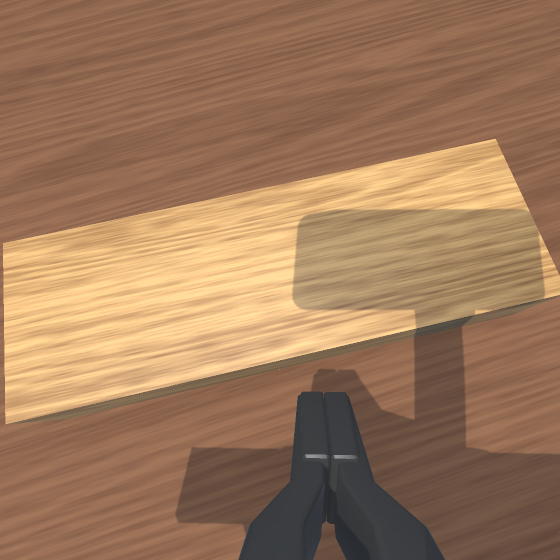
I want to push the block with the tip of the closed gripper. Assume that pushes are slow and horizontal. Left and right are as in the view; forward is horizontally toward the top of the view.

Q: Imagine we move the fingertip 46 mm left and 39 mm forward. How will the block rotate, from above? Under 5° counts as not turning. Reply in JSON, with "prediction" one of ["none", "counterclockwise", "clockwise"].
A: {"prediction": "clockwise"}

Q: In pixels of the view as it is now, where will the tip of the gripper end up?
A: (166, 287)
